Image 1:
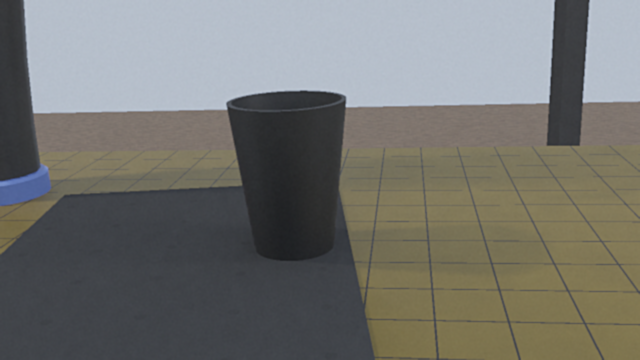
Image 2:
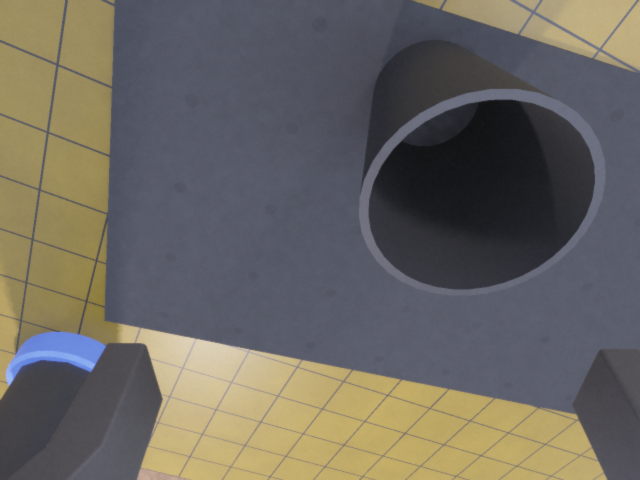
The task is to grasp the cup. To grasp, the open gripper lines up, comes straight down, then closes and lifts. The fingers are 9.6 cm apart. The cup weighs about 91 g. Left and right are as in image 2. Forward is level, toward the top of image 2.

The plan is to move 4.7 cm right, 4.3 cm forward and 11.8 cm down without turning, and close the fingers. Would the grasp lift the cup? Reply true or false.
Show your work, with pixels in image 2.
Open fingertips: [351, 39] and [614, 40]
Their height above the table: 7.8 cm
Way in: clear.
The fingers overlap it by 3.6 cm from their tips.
They meet a corner or a slope.
That's too steep for friction to hold.
Answer: false
